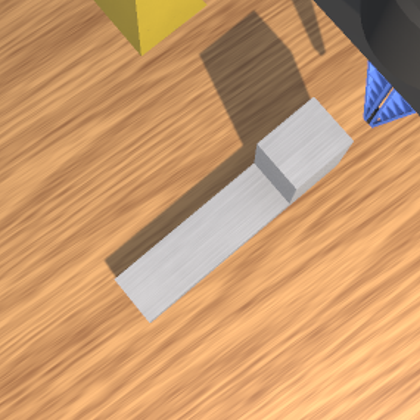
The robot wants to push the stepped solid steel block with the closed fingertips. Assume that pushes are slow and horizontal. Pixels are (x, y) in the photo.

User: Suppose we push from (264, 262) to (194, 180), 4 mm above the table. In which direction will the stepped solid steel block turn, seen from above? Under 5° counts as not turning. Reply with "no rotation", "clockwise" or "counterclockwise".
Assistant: clockwise
